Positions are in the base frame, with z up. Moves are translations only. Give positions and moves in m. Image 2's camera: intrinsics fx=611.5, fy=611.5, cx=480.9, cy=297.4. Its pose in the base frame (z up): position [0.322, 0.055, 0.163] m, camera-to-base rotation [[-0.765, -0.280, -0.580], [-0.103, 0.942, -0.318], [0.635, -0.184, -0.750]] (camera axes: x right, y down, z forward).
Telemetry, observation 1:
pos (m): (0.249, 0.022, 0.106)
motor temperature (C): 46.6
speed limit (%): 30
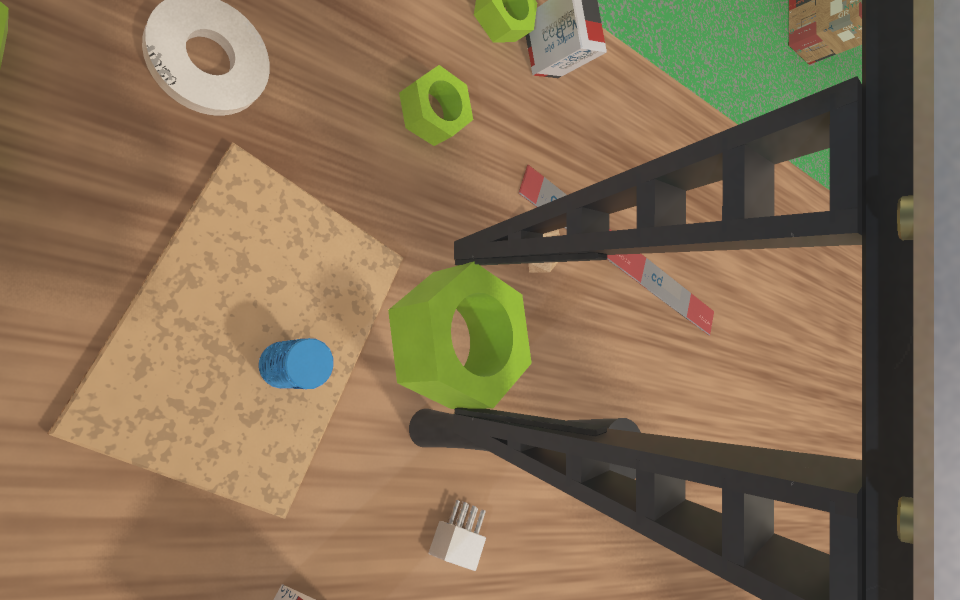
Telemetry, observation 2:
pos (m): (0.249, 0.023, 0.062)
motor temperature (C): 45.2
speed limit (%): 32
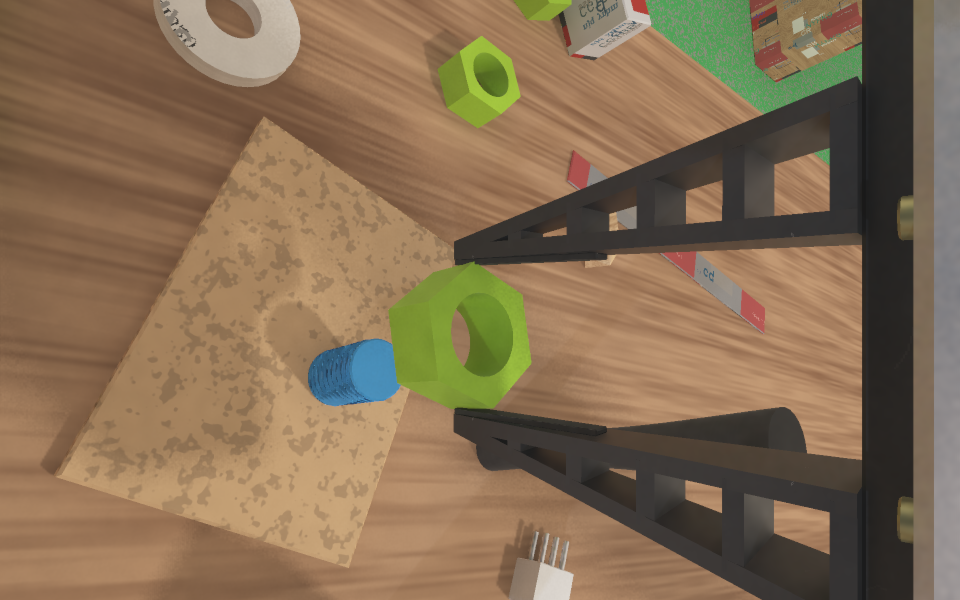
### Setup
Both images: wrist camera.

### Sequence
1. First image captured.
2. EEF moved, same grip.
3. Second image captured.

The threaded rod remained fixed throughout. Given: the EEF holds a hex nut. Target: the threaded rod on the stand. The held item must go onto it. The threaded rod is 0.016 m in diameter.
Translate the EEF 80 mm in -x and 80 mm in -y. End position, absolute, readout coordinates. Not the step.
(0.169, -0.057, 0.062)

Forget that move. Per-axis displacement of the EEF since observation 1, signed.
(0.000, 0.001, -0.044)
